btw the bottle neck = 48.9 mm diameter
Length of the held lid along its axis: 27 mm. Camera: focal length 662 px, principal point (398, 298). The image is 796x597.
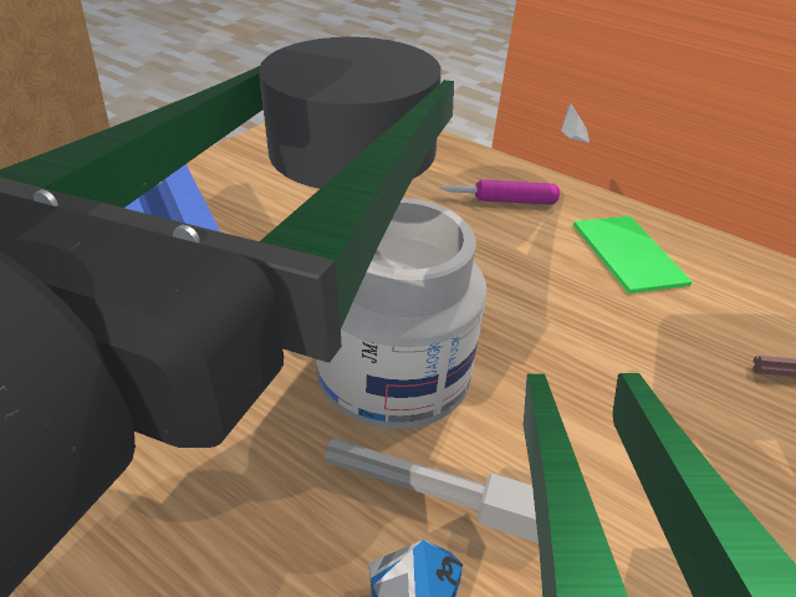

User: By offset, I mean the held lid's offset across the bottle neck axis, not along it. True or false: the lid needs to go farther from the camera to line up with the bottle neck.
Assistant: False

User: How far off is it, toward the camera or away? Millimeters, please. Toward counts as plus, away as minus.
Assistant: -8.3 mm

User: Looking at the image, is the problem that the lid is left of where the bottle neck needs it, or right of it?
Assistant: It's left of it.

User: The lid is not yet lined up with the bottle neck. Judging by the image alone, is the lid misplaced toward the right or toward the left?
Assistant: Toward the left

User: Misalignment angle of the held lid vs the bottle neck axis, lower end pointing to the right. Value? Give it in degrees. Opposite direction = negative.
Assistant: 2

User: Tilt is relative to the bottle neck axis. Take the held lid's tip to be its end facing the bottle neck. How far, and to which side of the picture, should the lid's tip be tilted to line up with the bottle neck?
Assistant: 2° to the left

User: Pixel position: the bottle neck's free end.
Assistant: (405, 233)

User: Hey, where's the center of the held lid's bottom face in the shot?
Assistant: (352, 149)

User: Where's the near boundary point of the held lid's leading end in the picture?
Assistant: (347, 192)

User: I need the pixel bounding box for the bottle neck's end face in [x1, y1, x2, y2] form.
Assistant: [336, 197, 473, 275]

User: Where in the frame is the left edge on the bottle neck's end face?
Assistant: (336, 229)

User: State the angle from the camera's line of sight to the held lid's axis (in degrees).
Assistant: 63

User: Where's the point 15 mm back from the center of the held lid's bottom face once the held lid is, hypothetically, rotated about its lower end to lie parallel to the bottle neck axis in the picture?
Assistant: (353, 105)

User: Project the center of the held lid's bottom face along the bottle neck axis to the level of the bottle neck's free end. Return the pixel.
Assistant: (351, 217)
